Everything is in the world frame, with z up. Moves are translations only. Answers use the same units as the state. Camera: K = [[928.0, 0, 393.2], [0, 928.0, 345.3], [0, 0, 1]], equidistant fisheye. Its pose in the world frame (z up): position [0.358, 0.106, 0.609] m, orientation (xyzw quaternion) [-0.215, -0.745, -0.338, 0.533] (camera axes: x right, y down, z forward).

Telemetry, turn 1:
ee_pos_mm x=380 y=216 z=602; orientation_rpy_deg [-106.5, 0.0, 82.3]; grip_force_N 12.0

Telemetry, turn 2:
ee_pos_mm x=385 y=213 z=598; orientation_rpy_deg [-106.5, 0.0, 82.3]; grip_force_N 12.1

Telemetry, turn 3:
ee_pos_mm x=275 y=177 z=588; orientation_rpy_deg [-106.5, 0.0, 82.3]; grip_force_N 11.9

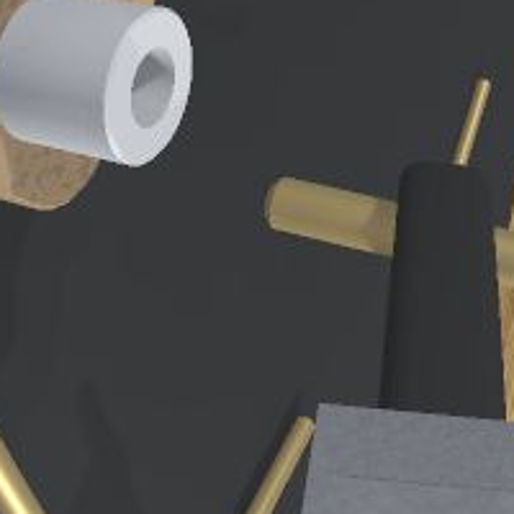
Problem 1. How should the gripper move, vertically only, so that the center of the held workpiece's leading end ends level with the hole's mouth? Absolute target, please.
x=275 y=177 z=584
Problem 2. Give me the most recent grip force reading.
11.9 N
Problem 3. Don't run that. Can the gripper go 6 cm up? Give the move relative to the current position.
x=0 y=0 z=60
